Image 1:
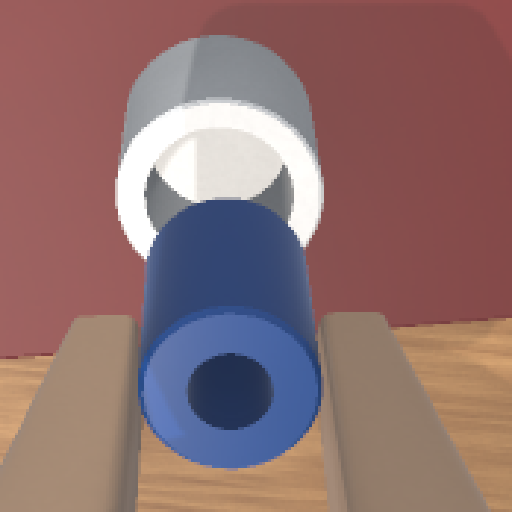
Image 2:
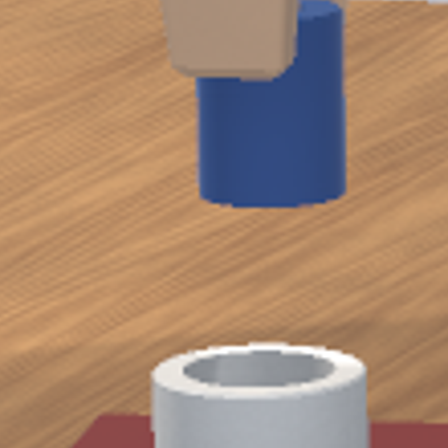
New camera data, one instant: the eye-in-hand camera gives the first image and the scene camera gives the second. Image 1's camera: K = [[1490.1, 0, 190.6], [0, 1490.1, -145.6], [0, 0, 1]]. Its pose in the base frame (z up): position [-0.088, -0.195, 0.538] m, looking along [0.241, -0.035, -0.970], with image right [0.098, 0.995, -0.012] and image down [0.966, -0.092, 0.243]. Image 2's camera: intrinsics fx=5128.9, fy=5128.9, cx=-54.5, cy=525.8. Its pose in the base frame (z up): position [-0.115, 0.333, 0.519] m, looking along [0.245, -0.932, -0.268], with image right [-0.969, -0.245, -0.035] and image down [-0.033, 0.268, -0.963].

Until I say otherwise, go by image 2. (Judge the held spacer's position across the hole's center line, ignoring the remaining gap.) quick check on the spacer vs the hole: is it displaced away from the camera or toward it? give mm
toward the camera, 1.1 mm
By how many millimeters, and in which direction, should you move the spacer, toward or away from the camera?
1.1 mm away from the camera
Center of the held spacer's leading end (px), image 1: (226, 271)
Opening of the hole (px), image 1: (219, 196)
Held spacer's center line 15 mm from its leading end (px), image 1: (229, 358)
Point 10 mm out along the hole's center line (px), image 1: (220, 240)
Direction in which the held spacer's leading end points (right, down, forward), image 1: [0.01, -0.24, 0.97]
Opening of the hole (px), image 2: (259, 369)
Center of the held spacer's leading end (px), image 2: (272, 192)
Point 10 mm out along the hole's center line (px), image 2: (257, 279)
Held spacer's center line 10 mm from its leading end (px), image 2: (270, 101)
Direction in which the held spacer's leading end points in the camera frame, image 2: [0.04, 0.96, 0.27]
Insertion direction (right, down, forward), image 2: [0.03, 0.96, 0.27]
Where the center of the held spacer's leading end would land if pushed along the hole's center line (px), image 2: (275, 371)
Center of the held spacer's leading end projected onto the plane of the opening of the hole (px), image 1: (224, 180)
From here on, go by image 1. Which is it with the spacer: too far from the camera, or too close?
Too close to the camera, 2.0 mm.
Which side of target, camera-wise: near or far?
Near.
